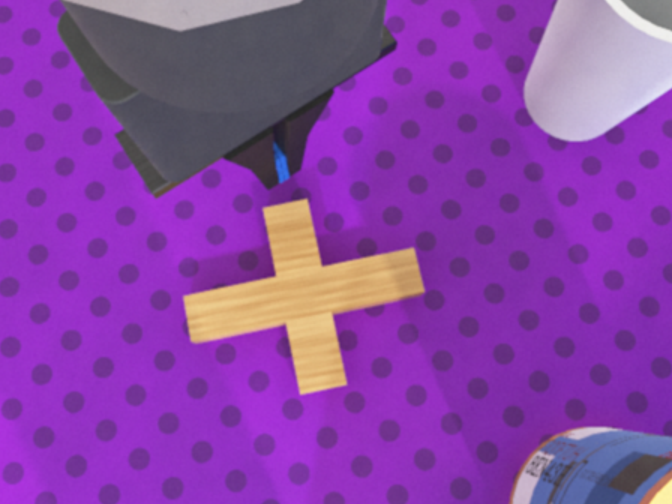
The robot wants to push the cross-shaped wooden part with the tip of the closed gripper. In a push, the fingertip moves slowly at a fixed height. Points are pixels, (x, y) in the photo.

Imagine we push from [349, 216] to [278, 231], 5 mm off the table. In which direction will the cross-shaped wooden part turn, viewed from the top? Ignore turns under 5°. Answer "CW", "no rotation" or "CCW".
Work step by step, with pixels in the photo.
In the photo, it goes mostly left.
The center of mass is at [304, 296].
The push's line passes above the center of mass.
Pushing left, above the center of mass, turns it counterclockwise.
Answer: CCW
